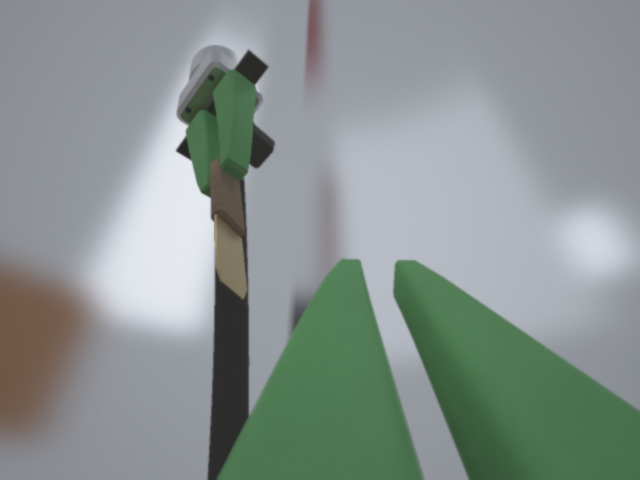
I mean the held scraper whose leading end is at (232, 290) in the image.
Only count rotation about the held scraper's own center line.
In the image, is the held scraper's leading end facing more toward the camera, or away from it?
toward
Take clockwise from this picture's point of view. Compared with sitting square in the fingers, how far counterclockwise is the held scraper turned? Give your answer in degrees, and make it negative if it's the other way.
-18
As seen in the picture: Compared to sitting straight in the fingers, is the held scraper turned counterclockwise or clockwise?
clockwise
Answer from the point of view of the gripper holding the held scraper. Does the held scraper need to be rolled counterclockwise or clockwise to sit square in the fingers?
clockwise
